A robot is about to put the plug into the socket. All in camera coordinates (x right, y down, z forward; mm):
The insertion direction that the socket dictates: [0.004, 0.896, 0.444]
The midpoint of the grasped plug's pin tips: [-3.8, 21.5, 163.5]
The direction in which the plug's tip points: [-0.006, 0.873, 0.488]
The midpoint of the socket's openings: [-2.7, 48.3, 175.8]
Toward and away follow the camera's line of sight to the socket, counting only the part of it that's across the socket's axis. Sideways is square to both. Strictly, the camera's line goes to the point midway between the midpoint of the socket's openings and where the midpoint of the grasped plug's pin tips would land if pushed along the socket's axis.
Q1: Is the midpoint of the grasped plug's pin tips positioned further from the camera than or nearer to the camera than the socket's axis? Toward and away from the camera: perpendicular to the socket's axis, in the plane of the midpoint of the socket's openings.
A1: further

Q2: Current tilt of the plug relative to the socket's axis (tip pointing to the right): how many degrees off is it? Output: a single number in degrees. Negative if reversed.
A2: 0

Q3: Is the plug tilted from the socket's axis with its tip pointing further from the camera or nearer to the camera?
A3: further

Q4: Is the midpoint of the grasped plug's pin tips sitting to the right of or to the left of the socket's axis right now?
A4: left
